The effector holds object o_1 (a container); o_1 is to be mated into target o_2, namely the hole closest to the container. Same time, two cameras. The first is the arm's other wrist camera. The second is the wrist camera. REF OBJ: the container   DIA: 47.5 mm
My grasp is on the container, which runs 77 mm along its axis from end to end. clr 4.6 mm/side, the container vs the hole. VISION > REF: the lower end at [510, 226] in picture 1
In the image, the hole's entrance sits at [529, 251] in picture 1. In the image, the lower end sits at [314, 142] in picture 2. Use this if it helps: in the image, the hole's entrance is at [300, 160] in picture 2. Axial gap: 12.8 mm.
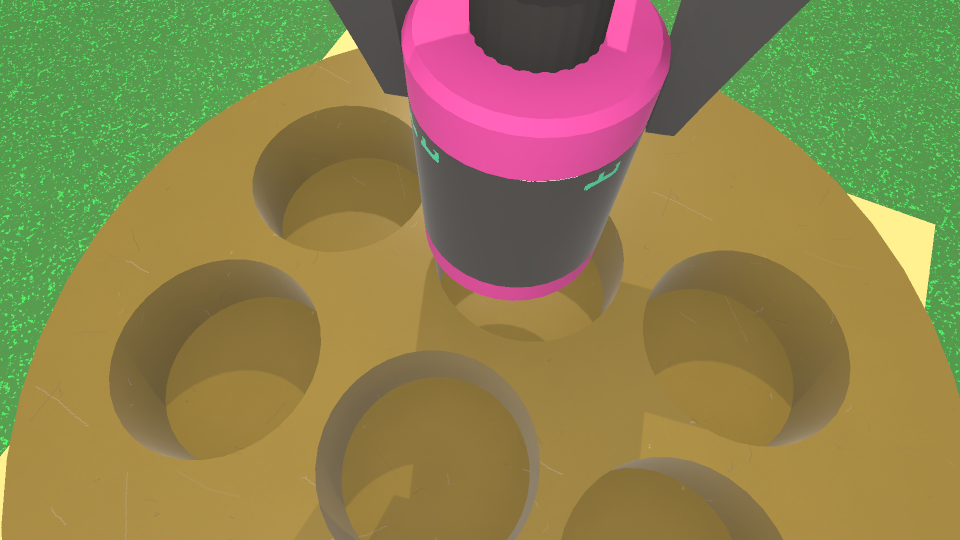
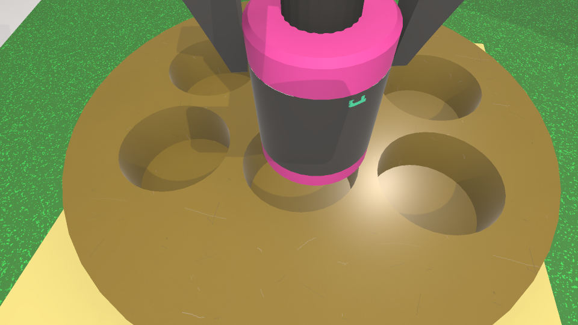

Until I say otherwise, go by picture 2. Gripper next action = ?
Tilt the container's rear end 3° away from the camera, pivoting on its lower end. Shift the container 6.2 mm left. Then push it straight in.
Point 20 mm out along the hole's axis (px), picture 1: [535, 216]
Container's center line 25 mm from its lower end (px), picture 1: [518, 170]
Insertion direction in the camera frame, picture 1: [-0.01, 0.43, 0.90]
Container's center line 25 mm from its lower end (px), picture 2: [316, 104]
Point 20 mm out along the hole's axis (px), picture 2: [300, 133]
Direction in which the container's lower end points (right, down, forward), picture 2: [0.03, 0.55, 0.83]
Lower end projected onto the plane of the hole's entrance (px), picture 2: [313, 159]
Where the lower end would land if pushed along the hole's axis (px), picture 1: [508, 247]
